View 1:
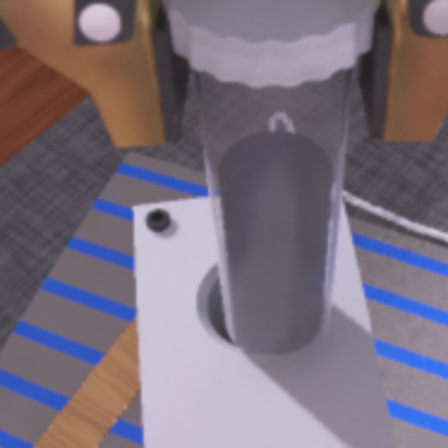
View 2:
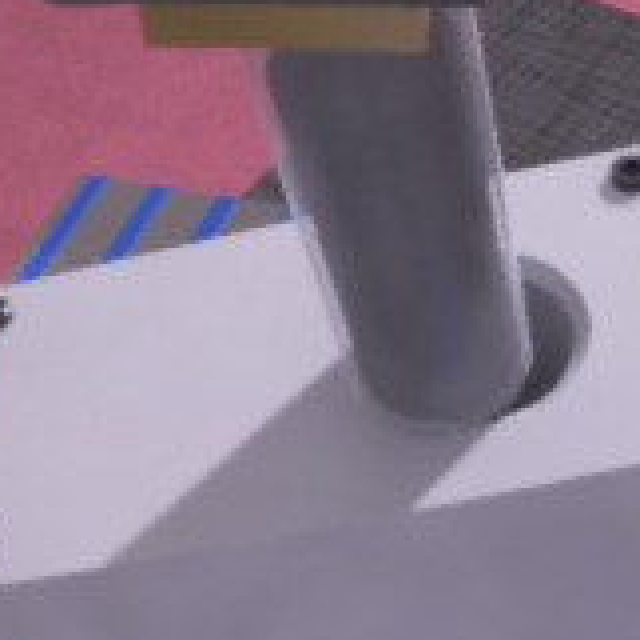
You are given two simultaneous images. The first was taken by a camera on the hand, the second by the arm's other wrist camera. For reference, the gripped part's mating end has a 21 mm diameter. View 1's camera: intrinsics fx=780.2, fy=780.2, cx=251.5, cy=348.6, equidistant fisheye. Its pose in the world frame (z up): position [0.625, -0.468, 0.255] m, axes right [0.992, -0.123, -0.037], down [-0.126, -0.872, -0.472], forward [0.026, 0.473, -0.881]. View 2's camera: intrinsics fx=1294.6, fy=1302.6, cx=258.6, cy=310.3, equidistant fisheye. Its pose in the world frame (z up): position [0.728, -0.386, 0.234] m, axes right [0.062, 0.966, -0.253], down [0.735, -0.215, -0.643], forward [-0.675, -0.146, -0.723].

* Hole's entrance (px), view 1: (258, 299)
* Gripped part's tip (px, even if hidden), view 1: (277, 319)
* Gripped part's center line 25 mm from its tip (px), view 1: (276, 246)
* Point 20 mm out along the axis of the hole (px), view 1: (255, 242)
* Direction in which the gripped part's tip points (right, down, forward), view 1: [0.04, 0.47, 0.88]
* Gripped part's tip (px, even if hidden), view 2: (440, 364)
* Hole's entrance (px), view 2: (480, 333)
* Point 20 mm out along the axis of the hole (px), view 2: (456, 211)
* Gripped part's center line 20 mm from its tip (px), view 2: (410, 244)
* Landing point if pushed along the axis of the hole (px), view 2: (440, 365)
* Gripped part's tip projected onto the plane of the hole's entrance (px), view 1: (277, 319)
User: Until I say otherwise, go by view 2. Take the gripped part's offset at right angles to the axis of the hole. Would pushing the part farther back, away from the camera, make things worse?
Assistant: No
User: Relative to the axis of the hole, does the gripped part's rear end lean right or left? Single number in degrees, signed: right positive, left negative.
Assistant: 0.0
